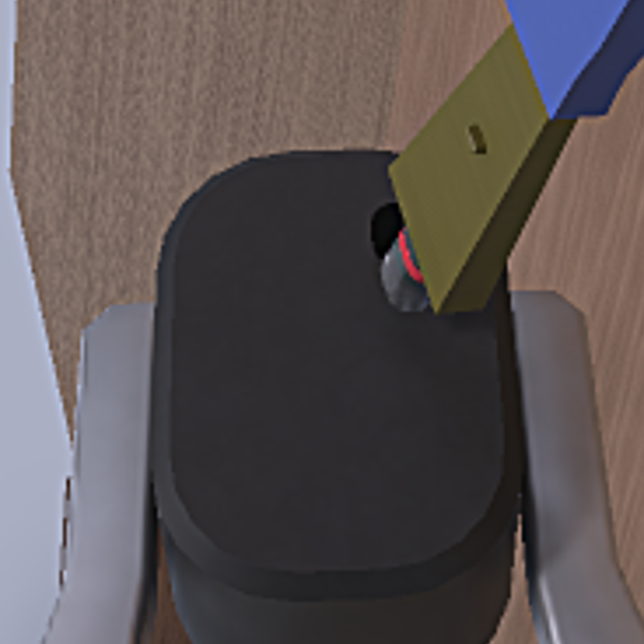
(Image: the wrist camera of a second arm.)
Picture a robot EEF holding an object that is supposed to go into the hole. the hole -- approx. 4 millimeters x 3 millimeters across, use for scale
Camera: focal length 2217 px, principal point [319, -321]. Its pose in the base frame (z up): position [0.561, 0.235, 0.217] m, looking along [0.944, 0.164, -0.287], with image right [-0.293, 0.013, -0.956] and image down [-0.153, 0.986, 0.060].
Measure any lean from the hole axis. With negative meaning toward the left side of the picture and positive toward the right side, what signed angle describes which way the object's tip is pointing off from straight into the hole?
-18.8°
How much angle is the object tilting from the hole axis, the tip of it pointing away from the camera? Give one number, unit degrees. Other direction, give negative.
-2.7
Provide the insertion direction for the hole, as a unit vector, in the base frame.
[0.57, 0.80, -0.19]
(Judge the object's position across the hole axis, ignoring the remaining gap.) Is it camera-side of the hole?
Yes.
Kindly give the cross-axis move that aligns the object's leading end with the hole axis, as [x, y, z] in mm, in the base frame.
[3.5, -2.7, -0.8]
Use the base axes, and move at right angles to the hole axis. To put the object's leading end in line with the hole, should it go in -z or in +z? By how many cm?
-z, 0.08 cm
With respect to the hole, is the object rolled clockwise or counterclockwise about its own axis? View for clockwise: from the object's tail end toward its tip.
counterclockwise
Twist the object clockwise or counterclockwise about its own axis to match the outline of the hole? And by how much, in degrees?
clockwise, 14.5°
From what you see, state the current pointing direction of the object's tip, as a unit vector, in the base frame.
[0.61, 0.78, 0.14]
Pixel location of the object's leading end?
[403, 284]
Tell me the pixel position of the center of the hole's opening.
[397, 233]
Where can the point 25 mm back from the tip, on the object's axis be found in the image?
[570, 29]
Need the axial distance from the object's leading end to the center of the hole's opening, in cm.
0.24 cm
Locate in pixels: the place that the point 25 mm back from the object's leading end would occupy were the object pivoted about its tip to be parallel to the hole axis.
[405, 30]
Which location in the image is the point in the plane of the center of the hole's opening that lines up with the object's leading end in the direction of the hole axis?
[403, 304]
